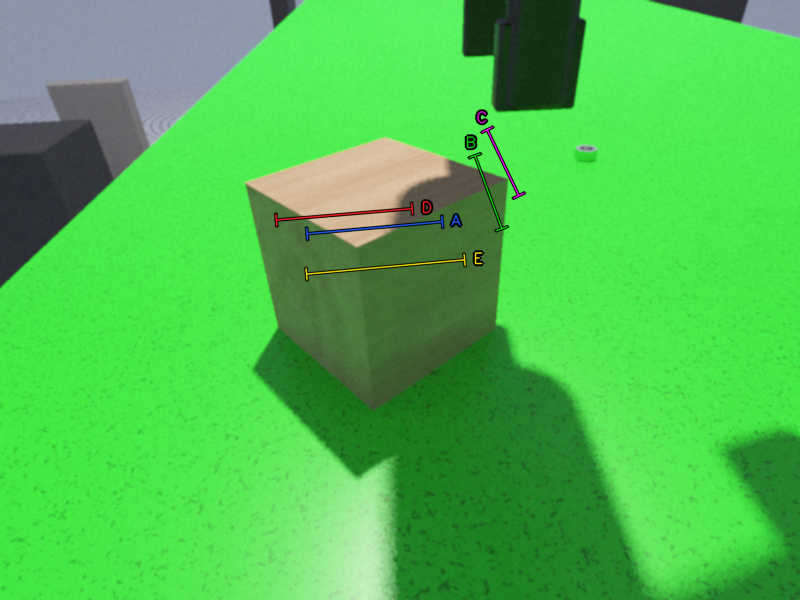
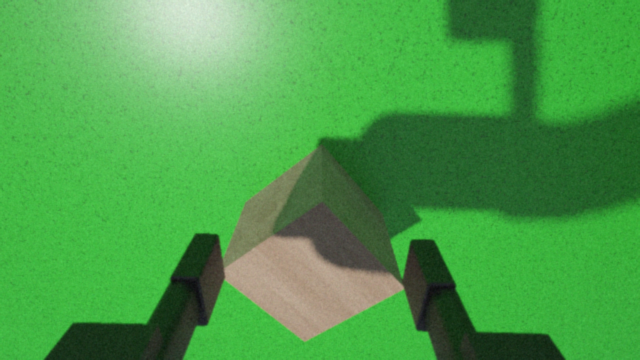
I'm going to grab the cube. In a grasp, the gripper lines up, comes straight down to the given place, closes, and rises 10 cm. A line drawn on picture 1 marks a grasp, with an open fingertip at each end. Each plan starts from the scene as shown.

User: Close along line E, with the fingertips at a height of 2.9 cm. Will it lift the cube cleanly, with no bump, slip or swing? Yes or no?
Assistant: No

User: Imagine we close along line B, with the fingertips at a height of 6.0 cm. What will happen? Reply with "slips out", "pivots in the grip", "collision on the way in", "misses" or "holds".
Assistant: slips out
